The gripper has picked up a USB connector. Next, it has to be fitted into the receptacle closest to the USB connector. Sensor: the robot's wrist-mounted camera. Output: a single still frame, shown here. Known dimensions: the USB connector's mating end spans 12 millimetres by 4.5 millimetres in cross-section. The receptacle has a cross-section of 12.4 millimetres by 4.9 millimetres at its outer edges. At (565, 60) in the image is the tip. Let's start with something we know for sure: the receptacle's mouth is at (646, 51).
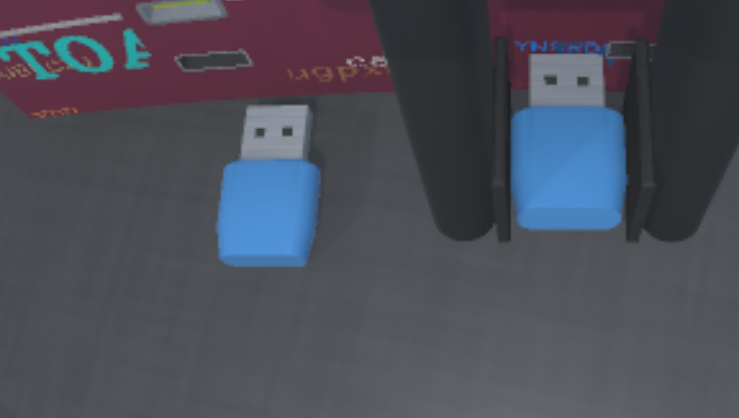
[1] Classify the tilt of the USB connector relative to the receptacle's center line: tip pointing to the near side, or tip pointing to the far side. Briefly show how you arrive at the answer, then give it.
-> If it were straight, the USB connector would be seen about 61° from end-on
It's seen about 54° from end-on
Its back end leans 61 - 54 = 7° to the near side, so its tip points to the far side
Answer: Far side

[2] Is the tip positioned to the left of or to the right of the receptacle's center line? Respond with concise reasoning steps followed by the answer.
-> Tip at (565, 60), receptacle at (646, 51)
Gap along the axis ≈ 1.8 mm
Pushed straight in, it lands at (565, 51)
Its miss has a component of 80.5 px left
Scale that way ≈ 5.98 px/mm
Offset = 80.5 / 5.98 = 13.5 mm
Answer: Left

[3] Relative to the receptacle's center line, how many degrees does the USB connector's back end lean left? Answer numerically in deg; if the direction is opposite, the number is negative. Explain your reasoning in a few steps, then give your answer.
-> Tip at (565, 60)
20 mm back along its center line: (568, 163)
If it were straight, that would be at (567, 169)
The difference has a component of 1.7 px right
At about 6.33 px/mm, that's 1.7 / 6.33 = 0.3 mm
Its back end leans asin(0.3 / 20) = 1° that way, so its tip points left
Answer: -1

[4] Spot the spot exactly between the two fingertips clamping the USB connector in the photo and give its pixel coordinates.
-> (567, 175)

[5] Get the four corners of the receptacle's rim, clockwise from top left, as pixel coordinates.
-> (610, 43), (685, 46), (680, 60), (608, 57)

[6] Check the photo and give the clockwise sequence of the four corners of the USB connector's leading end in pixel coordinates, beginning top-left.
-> (529, 52), (602, 53), (601, 68), (529, 68)
